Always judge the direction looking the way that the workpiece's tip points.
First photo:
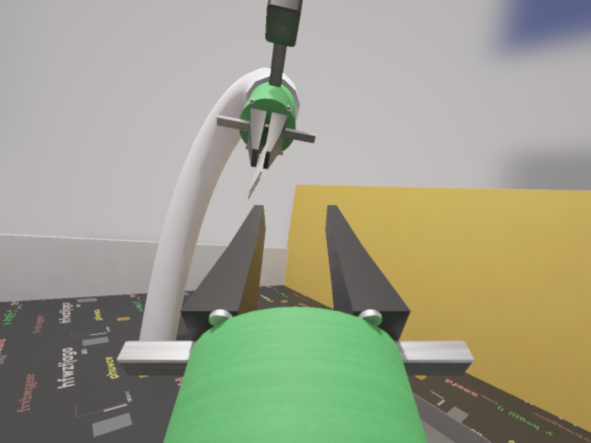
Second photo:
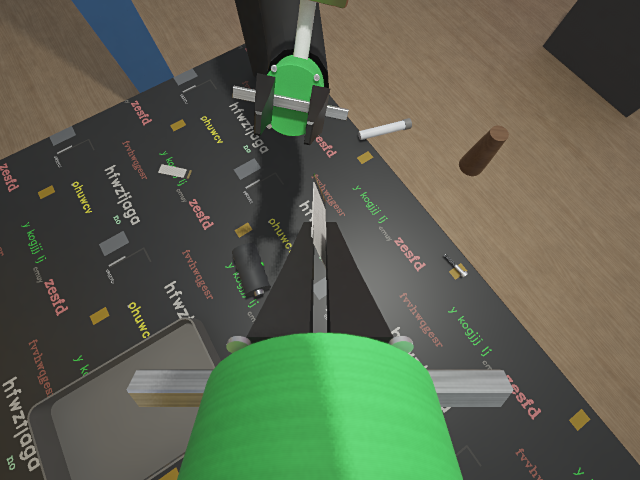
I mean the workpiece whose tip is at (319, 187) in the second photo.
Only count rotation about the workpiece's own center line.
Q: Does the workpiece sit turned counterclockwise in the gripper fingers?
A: yes
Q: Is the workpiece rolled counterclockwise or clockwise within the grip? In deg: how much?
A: 20° counterclockwise
